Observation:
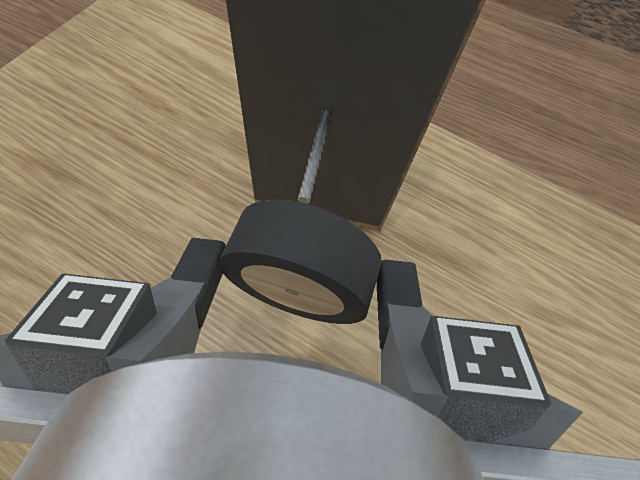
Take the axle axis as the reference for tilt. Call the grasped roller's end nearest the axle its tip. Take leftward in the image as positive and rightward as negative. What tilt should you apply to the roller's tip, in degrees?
6°
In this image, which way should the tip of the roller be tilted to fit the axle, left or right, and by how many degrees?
Left, 6 degrees
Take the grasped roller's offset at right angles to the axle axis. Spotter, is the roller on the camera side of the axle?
Yes
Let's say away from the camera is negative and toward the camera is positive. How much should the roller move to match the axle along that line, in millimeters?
-0.9 mm
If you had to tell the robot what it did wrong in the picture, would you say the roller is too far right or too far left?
I'd say it's too far right.
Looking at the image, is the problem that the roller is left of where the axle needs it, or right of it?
It's right of it.
